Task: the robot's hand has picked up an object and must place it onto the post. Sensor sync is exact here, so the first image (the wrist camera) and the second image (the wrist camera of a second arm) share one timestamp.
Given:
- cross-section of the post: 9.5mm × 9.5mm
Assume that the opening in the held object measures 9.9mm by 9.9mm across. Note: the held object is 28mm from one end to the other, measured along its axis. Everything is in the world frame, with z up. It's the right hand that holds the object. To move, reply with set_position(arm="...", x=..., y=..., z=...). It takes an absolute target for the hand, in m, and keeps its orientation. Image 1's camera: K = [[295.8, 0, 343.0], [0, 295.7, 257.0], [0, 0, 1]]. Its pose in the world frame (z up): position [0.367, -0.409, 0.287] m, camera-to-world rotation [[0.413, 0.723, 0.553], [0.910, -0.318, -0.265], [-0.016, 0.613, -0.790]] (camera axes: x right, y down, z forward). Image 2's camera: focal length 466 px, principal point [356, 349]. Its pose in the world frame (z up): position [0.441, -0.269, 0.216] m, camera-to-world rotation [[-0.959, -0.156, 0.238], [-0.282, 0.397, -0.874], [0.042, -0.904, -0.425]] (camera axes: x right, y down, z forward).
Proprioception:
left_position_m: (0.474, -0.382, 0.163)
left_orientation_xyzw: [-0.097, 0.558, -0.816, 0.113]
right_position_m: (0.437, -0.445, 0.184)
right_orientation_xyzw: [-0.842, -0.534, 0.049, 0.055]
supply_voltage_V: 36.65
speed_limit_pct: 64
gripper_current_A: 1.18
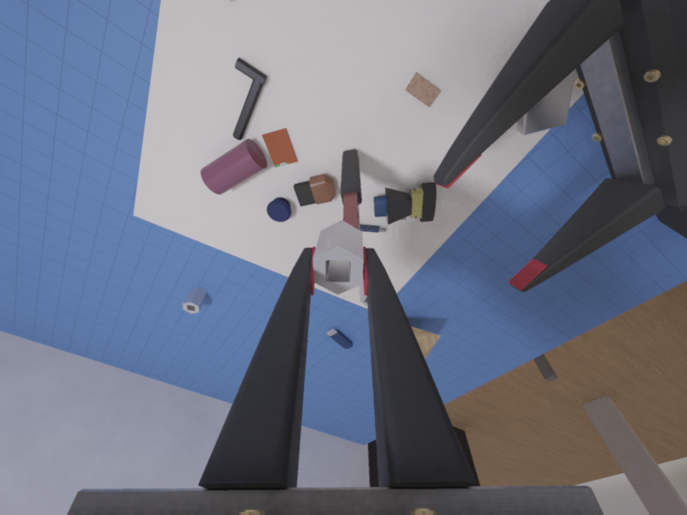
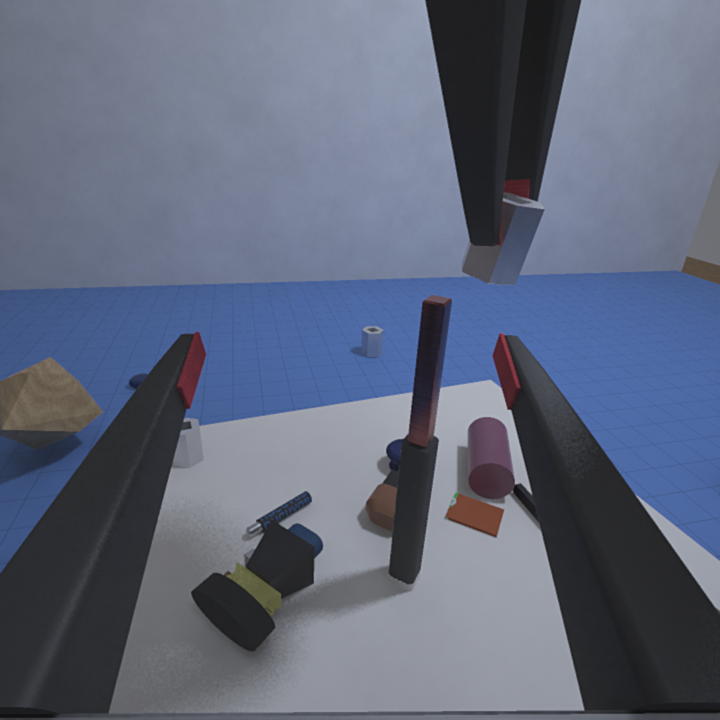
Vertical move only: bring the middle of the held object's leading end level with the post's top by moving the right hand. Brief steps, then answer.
Now at (0.437, -0.445, 0.184)
Move by (0.000, 0.000, -0.013)
x: 0.437 + 0.000 = 0.437
y: -0.445 + 0.000 = -0.445
z: 0.184 - 0.013 = 0.171
Answer: set_position(arm="right", x=0.437, y=-0.445, z=0.171)
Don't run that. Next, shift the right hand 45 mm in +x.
set_position(arm="right", x=0.482, y=-0.445, z=0.184)
